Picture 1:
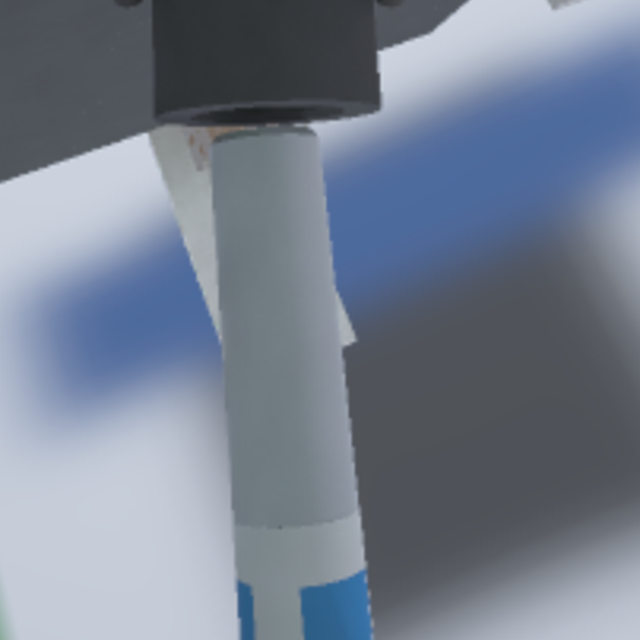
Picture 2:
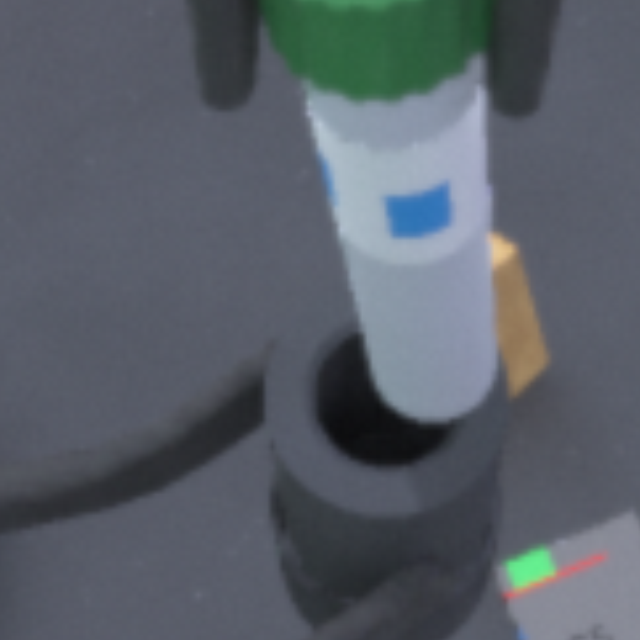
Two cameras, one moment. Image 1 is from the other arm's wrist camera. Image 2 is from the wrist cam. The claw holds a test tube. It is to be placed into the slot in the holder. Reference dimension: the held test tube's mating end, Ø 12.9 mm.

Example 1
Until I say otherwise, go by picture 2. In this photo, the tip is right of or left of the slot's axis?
right
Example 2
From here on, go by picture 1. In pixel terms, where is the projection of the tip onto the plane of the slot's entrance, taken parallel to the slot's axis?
x=262, y=120
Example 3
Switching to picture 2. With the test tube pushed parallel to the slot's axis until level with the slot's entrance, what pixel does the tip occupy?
x=434, y=369
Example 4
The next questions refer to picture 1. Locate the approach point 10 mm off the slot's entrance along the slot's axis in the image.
x=272, y=208
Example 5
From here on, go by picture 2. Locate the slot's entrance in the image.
x=386, y=391
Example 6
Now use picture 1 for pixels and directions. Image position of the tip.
x=263, y=135
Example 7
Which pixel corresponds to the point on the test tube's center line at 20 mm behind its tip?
x=279, y=320
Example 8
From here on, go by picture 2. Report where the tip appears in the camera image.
x=434, y=363
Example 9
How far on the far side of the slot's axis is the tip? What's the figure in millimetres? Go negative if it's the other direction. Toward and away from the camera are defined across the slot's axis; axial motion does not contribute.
2.6
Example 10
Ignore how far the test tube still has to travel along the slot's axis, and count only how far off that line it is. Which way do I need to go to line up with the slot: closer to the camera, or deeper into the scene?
Closer to the camera.
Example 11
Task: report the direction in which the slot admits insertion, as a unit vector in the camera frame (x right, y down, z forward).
[0.00, 0.57, 0.82]
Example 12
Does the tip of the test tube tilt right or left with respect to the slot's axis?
right
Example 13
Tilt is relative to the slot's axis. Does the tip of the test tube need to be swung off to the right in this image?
No.
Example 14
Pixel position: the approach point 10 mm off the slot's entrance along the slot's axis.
x=387, y=354
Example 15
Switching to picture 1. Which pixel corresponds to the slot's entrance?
x=267, y=115
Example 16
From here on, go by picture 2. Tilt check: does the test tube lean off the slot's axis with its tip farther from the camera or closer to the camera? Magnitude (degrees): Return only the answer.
0°
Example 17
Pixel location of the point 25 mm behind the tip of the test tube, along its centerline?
x=419, y=259
